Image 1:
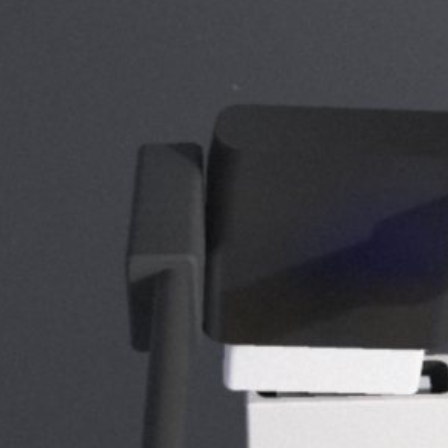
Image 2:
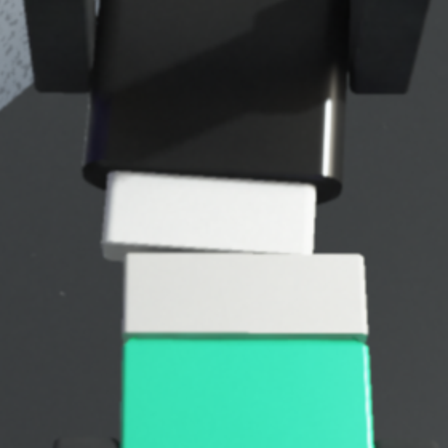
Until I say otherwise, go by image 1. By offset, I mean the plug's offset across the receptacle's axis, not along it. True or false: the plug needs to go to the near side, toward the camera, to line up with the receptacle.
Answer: False
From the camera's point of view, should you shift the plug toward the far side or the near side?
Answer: The far side
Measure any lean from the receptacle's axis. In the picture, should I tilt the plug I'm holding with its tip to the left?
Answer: No
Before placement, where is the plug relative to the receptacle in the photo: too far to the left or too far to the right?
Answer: It's too far to the left.
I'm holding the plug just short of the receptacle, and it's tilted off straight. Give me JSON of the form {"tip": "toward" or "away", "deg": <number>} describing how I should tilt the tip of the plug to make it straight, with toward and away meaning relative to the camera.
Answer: {"tip": "toward", "deg": 7}
